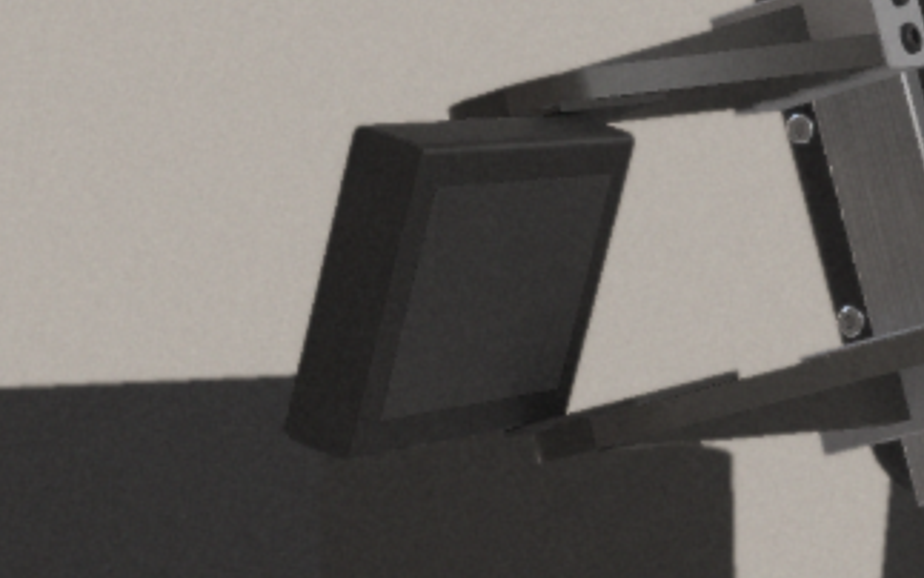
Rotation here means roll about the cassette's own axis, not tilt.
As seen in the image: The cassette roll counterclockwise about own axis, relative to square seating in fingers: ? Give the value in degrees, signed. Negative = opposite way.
-32
